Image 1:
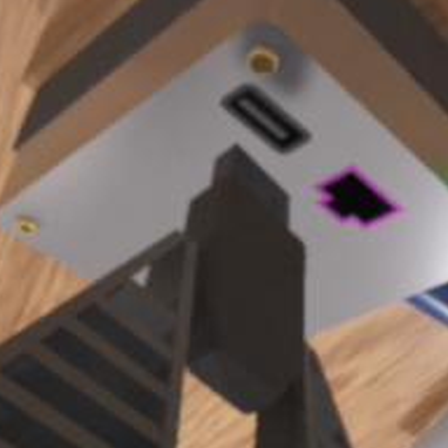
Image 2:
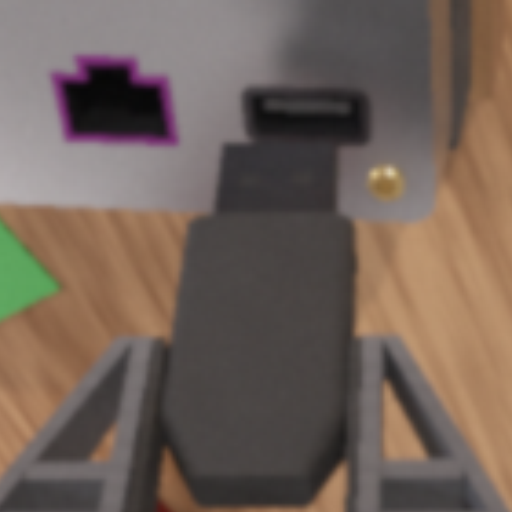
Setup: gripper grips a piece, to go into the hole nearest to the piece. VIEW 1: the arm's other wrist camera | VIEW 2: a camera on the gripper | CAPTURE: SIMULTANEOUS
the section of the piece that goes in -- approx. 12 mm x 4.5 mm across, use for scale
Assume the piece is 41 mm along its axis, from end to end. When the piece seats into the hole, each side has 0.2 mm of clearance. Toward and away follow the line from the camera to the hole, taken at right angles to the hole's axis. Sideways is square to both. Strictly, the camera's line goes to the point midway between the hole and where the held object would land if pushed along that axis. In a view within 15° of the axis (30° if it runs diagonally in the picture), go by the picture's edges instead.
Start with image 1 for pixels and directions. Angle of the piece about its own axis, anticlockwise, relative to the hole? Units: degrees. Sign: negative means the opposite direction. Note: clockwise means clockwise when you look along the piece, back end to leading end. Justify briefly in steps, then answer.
Across its leading end, its midline runs from (225, 150) to (279, 203)
Matched to the hole, that would run from (224, 150) to (280, 202)
So it's rolled about 2° clockwise
Final answer: -2
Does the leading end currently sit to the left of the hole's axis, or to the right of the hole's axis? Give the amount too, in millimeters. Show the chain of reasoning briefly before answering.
Leading end at (253, 177), hole at (266, 120)
Gap along the axis ≈ 11.1 mm
Pushed straight in, it lands at (262, 124)
Its miss has a component of 3.2 px to the left
Scale that way ≈ 6.5 px/mm
Offset = 3.2 / 6.5 = 0.5 mm
Final answer: Left, 0.5 mm
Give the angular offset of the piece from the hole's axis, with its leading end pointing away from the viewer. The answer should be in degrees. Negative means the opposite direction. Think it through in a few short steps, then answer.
If it were straight, the piece would be seen about 48° from end-on
It's seen about 33° from end-on
Its back end leans 48 - 33 = 15° toward the viewer, so its leading end points away from the viewer
Final answer: 15
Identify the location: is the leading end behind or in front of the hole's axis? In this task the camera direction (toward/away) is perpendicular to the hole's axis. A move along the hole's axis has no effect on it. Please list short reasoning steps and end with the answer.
Image 1: leading end at (253, 177), hole at (266, 120)
Image 2: leading end at (281, 156), hole at (306, 116)
Let g be the gap along the axis, d the offset away from image 1's camera, and s the offset to the right in image 1
s ≈ -0.5 mm
In image 1 it looks 8.5 mm out along the axis: 0.69 g + 0.72 d = 8.5
In image 2 it looks 4.9 mm out along the axis: 0.51 g - 0.39 d + 0.77 s = 4.9
Solving: g = 11.2 mm, d = 1.1 mm
Final answer: Behind
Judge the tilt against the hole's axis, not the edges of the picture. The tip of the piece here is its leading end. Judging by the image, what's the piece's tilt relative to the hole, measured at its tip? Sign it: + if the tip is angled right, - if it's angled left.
-2°
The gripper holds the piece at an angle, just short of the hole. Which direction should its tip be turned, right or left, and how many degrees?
Right, 2 degrees
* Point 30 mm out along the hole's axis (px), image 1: (239, 277)
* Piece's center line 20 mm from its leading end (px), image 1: (244, 261)
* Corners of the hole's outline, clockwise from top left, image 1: (226, 103), (249, 87), (305, 136), (282, 150)
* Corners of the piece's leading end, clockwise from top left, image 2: (221, 141), (337, 140), (339, 171), (227, 173)
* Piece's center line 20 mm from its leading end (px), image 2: (268, 302)
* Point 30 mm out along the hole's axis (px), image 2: (242, 268)
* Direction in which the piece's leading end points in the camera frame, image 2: [0.00, -0.77, 0.63]
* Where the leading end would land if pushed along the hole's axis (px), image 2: (303, 107)
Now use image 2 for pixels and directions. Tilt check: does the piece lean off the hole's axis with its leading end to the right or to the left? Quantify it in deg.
Left, 12 degrees
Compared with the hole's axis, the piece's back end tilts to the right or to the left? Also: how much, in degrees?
Right, 12 degrees
